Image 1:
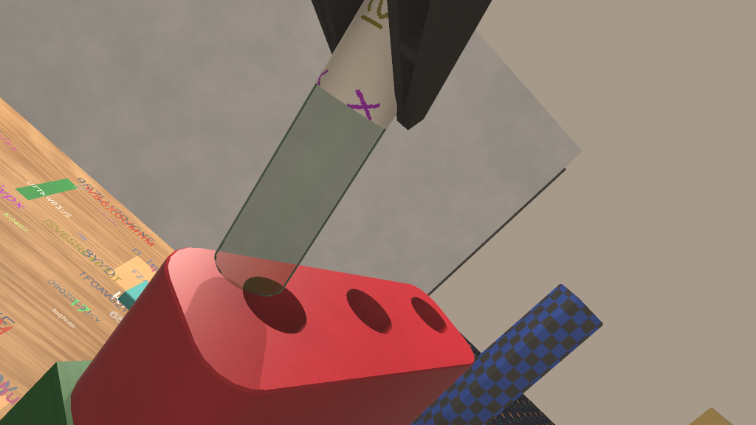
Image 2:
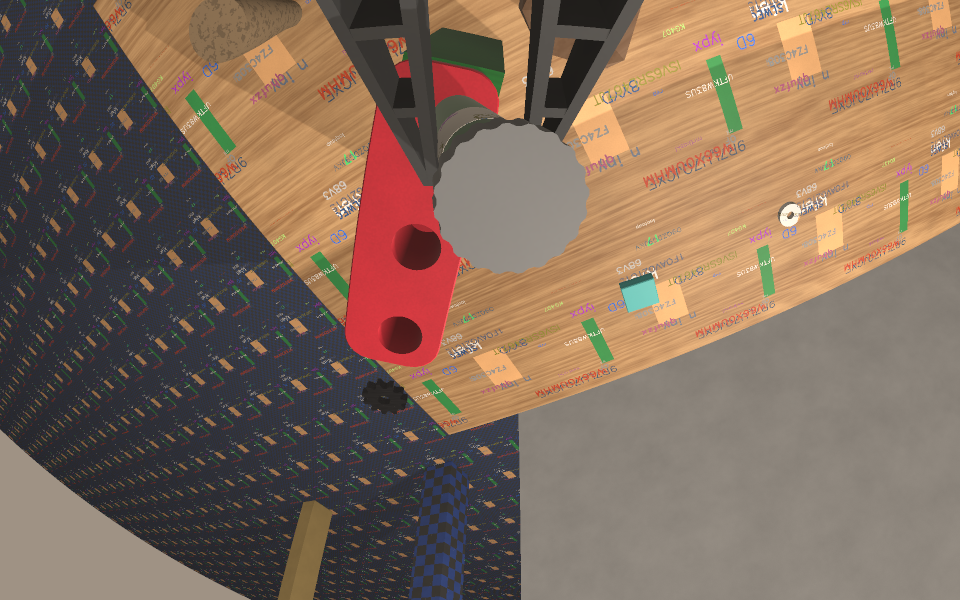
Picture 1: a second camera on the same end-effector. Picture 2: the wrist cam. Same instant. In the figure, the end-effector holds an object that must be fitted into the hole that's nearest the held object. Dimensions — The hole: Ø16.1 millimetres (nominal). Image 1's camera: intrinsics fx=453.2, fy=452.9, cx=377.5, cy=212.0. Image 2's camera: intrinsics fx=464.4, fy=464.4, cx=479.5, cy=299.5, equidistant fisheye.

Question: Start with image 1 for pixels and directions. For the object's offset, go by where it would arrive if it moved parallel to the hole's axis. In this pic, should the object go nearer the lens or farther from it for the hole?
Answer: Farther
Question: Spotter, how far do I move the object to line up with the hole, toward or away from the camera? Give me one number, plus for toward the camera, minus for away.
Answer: -3.3 mm
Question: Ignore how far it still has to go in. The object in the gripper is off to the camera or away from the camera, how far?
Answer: To the camera, 3.3 mm.
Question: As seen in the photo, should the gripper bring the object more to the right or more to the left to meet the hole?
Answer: It should bring it more to the right.
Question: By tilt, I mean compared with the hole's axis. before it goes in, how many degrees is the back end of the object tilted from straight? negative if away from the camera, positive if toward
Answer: -3°
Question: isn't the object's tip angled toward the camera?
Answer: yes
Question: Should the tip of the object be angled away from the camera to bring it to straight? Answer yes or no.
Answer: yes
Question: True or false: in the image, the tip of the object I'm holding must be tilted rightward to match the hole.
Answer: False
